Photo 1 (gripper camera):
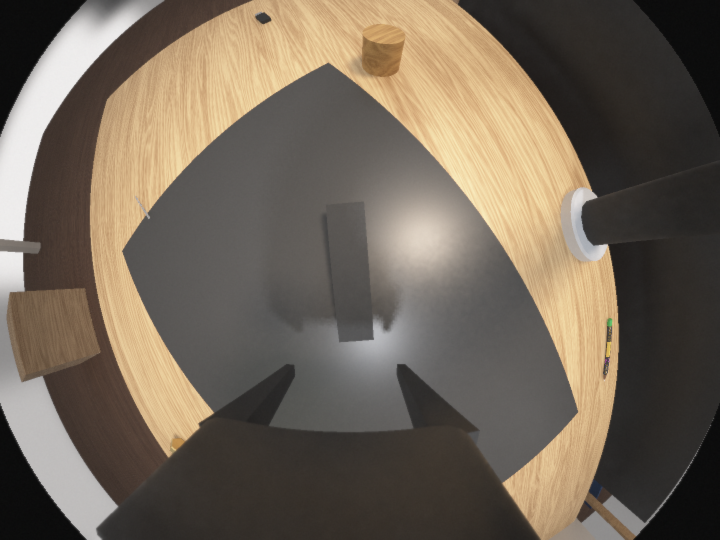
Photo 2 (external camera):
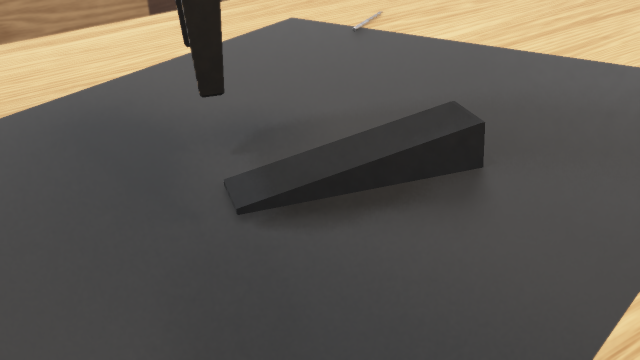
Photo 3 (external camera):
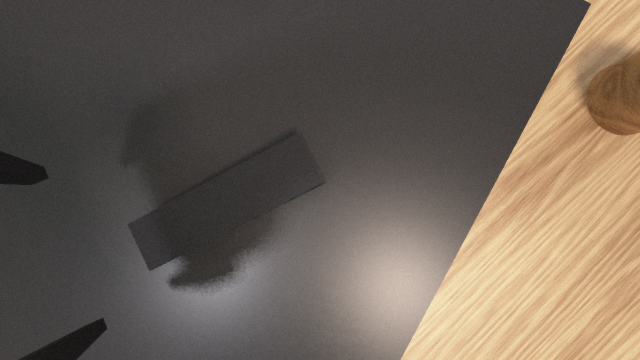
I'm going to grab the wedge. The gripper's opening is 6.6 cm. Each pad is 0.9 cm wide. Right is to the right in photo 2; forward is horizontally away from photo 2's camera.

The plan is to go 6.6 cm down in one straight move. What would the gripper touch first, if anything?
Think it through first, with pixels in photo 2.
Path of the gripper's tip: (202, 67) to (221, 211)
Height above the table: 5.8 cm to -0.8 cm
After 5.8 cm, a finger hits the table at (237, 230).
Answer: The table
